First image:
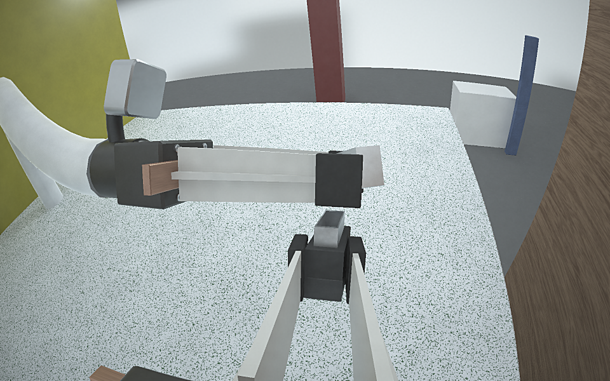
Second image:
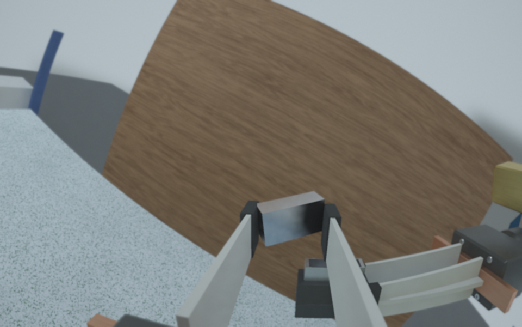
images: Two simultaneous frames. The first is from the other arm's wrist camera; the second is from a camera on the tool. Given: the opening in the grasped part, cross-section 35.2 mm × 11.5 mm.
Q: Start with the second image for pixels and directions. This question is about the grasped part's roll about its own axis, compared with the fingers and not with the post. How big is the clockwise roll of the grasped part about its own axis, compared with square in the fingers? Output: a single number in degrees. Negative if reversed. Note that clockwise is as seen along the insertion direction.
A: -24

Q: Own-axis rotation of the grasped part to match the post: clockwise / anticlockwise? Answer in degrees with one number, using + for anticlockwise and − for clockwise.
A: -23

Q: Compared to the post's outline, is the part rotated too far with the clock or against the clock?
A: against

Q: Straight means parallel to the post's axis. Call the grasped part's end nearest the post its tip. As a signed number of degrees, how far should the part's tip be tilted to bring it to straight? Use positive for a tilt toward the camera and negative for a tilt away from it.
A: +10°

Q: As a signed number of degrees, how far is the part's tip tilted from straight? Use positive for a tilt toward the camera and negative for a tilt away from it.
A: -10°

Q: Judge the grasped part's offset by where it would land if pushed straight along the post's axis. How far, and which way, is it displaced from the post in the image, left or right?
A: 27.0 mm left

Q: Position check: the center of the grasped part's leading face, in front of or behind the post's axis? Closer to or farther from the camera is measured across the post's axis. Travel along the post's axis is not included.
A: Behind

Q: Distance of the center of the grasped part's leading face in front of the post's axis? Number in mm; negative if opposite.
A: -10.4
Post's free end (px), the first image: (331, 218)
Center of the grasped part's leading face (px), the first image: (359, 186)
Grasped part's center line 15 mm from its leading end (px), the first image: (356, 160)
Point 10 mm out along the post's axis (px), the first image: (331, 198)
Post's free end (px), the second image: (334, 263)
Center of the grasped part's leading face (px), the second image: (291, 233)
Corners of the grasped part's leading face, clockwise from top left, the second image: (259, 235), (314, 221), (324, 230), (265, 246)
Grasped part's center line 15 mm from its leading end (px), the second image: (290, 211)
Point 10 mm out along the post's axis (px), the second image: (336, 247)
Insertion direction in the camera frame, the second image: [-0.02, 0.99, 0.14]
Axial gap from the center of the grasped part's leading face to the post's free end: 12.8 mm
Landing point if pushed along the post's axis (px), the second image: (290, 252)
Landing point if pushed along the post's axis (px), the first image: (358, 208)
